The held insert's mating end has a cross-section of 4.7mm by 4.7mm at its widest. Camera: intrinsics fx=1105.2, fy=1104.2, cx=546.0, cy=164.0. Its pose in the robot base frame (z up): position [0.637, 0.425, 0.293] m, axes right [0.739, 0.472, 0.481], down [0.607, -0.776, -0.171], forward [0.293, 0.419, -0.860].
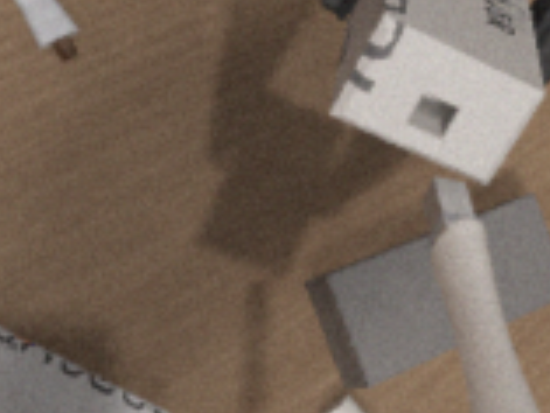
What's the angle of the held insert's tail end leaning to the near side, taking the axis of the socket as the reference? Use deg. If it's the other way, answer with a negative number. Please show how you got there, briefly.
Tip at [442, 191]
30 mm back along its center line: [488, 359]
If it were straight, that would be at [443, 327]
The difference has a component of 38.9 px to the far side
At about 6.76 px/mm, that's 38.9 / 6.76 = 5.8 mm
Its tail end leans asin(5.8 / 30) = 11° that way, so its tip points to the near side
So: -11
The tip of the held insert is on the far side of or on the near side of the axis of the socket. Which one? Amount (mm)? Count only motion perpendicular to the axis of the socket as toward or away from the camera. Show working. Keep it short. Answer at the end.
Tip at [442, 191], socket at [432, 116]
Gap along the axis ≈ 1.3 mm
Pushed straight in, it lands at [442, 186]
Its miss has a component of 69.6 px to the far side
Scale that way ≈ 6.4 px/mm
Offset = 69.6 / 6.4 = 10.9 mm
So: 10.9 mm to the far side
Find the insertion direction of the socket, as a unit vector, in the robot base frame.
[-0.11, 0.71, -0.70]
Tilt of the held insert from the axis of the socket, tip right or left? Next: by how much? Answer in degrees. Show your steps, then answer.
Tip at [442, 191]
30 mm back along its center line: [488, 359]
If it were straight, that would be at [443, 327]
The difference has a component of 45.7 px right
At about 8.62 px/mm, that's 45.7 / 8.62 = 5.3 mm
Its tail end leans asin(5.3 / 30) = 10° that way, so its tip points left
So: 10° left
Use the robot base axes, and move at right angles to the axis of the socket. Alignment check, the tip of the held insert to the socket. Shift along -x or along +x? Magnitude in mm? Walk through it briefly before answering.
Move right ≈ -1.4 mm, along [0.77, 0.51, 0.39]
Move to the far side ≈ -10.9 mm, along [0.63, -0.49, -0.60]
x: -1.4 × 0.77 + -10.9 × 0.63 = -7.9 mm
So: 7.9 mm -x
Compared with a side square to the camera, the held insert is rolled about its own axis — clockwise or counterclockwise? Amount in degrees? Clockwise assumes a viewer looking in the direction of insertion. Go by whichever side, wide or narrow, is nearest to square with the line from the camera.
34° clockwise
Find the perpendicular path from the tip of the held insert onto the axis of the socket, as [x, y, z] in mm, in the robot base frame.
[-7.9, 4.6, 6.0]
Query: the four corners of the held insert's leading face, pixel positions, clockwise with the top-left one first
[433, 175], [464, 181], [451, 206], [420, 200]
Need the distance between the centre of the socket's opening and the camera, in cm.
14.9 cm
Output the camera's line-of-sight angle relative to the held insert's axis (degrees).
44
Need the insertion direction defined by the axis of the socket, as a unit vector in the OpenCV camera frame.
[-0.08, -0.50, 0.86]
